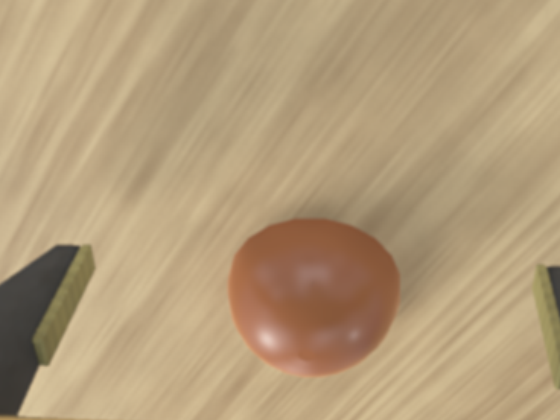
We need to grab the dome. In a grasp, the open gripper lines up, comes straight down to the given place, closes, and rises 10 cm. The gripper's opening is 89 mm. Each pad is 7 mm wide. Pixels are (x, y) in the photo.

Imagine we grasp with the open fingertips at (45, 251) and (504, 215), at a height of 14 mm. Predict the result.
The fingers miss it, and close on air.
